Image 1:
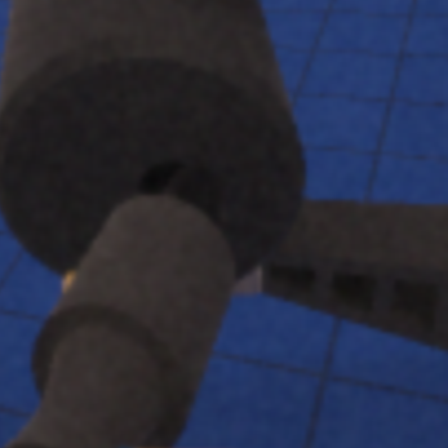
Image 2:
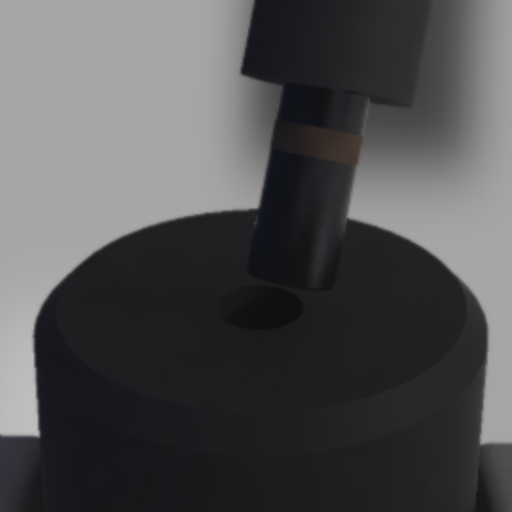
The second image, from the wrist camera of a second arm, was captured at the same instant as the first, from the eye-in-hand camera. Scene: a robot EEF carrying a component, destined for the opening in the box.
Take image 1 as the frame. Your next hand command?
Tilt the component's rear end 16° to the right and 13° further from the camera, pivoting on its tip. Move the component 3.4 mm to the left and 2.1 mm further from the camera. Then guide it straight in.
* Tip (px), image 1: [199, 194]
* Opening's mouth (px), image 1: [170, 187]
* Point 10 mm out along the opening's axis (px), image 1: [176, 243]
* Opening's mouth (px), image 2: [259, 306]
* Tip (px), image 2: [290, 279]
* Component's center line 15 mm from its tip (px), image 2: [323, 103]
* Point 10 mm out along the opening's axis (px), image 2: [260, 200]
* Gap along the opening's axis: 4.2 mm
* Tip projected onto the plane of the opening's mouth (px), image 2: [289, 325]
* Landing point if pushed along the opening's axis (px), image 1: [196, 171]
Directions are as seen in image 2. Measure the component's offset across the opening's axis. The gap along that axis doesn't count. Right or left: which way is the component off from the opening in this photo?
It's off to the right.
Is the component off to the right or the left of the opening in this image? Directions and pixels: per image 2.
The right
